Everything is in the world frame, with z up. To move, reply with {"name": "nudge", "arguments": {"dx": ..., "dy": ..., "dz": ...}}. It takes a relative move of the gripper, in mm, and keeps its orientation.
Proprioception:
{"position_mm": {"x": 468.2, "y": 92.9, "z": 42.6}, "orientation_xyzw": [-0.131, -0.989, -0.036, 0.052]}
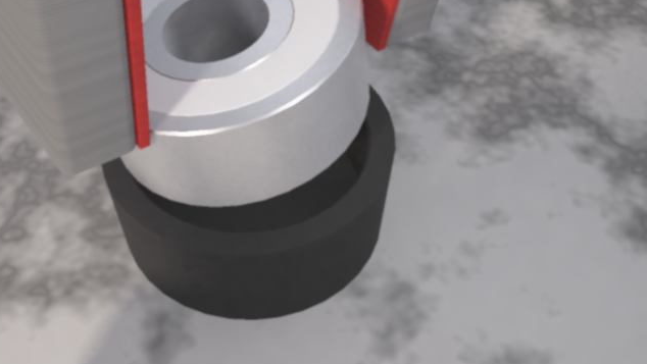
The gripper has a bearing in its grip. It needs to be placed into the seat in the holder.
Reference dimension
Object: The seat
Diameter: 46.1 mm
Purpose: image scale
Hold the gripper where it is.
{"name": "nudge", "arguments": {"dx": 0.0, "dy": 0.0, "dz": 0.0}}
